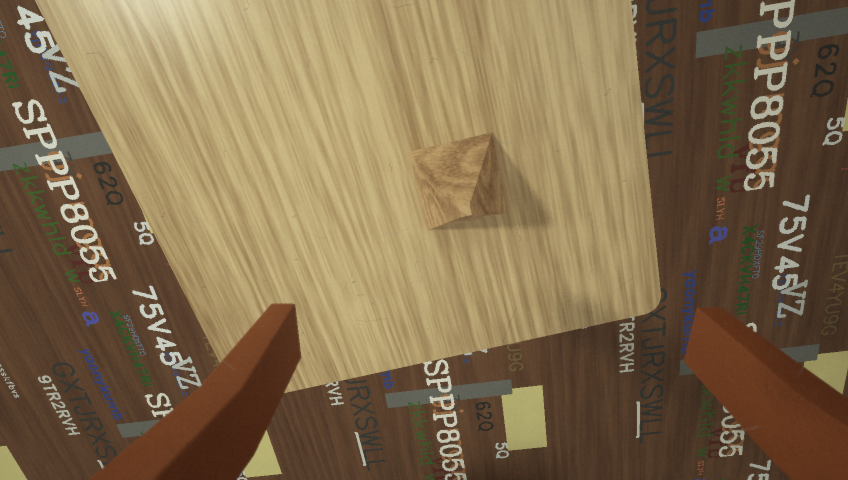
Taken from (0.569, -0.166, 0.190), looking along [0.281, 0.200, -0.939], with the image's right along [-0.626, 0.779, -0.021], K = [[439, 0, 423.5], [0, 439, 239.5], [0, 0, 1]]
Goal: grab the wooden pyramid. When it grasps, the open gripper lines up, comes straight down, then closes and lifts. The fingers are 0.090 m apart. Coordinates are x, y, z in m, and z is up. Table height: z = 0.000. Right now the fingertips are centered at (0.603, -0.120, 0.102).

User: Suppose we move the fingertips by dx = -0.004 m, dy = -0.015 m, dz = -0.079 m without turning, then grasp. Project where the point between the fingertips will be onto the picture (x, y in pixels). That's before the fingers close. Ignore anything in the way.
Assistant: (445, 195)

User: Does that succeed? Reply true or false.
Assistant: true
